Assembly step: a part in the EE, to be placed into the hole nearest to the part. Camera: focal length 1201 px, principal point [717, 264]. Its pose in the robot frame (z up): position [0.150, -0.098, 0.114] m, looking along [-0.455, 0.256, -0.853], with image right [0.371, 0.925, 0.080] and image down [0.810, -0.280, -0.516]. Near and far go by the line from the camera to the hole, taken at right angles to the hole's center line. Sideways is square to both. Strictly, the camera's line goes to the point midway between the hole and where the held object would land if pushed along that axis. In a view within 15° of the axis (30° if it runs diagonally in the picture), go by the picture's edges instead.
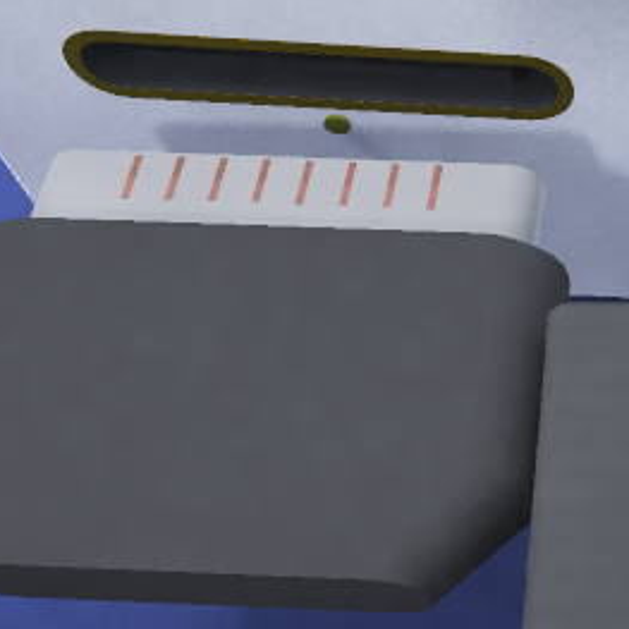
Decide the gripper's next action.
Turn the part 5° clockwise, as seen from its rear end. Then guide it straight in.
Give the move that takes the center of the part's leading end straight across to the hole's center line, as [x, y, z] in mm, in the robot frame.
[0.0, 0.0, 0.1]
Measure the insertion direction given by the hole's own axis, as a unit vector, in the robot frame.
[-0.92, 0.38, 0.00]
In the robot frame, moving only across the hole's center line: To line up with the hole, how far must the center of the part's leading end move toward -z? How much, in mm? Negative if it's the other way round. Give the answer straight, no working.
0
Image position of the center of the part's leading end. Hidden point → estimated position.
[301, 175]
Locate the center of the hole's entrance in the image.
[323, 76]
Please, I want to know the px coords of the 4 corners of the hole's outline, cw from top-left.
[73, 39], [553, 67], [556, 112], [99, 86]
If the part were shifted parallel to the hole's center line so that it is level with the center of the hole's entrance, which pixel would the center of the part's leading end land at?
[323, 77]
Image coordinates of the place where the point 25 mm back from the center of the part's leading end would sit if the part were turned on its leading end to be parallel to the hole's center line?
[221, 523]
